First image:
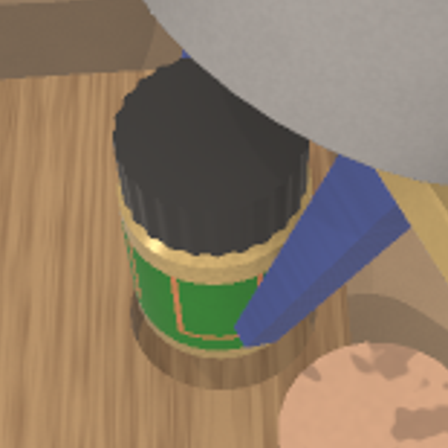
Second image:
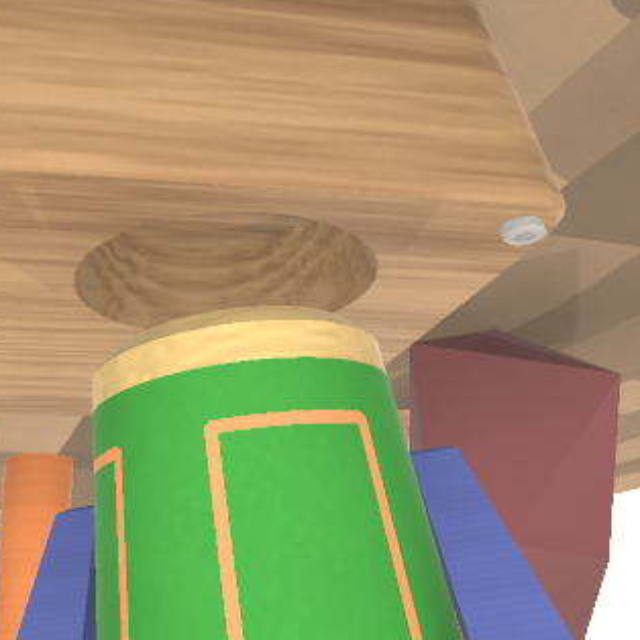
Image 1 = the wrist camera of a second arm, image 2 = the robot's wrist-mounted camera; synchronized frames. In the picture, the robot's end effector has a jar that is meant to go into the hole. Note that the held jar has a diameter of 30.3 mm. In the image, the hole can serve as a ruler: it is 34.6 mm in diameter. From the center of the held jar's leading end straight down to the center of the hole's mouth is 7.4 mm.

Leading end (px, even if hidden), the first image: [221, 287]
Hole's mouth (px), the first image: [223, 307]
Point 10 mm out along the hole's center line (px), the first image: [221, 277]
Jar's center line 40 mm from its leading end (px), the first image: [212, 156]
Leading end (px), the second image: [232, 351]
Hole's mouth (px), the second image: [224, 283]
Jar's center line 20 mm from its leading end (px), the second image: [267, 588]
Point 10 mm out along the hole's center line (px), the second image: [231, 377]
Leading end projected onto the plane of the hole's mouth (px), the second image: [227, 284]
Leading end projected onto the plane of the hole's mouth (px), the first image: [222, 309]
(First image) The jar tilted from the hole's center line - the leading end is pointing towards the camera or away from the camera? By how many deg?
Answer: Away, 4°
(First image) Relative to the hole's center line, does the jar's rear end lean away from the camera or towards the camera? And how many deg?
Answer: Towards, 4°
